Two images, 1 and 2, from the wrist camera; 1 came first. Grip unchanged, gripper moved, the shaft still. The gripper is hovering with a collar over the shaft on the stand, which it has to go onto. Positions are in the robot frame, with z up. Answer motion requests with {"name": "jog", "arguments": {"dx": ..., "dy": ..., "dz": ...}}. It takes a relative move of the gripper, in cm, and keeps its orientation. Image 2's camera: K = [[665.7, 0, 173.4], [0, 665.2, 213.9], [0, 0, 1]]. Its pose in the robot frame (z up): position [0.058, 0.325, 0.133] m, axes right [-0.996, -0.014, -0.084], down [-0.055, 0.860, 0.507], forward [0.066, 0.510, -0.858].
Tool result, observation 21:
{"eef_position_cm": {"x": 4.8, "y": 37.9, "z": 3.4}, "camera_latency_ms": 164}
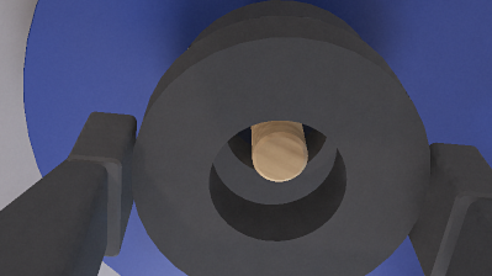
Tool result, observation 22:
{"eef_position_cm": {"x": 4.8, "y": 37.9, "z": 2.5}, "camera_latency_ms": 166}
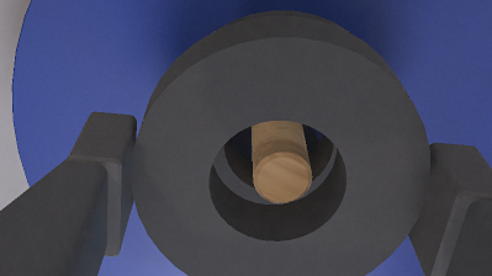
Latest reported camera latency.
166 ms
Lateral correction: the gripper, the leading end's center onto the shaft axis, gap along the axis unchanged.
{"name": "jog", "arguments": {"dx": -0.2, "dy": 0.6, "dz": 0.0}}
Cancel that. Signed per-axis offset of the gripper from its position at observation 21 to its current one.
{"x": 0.0, "y": 0.0, "z": -0.9}
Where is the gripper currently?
{"x": 4.8, "y": 37.9, "z": 2.5}
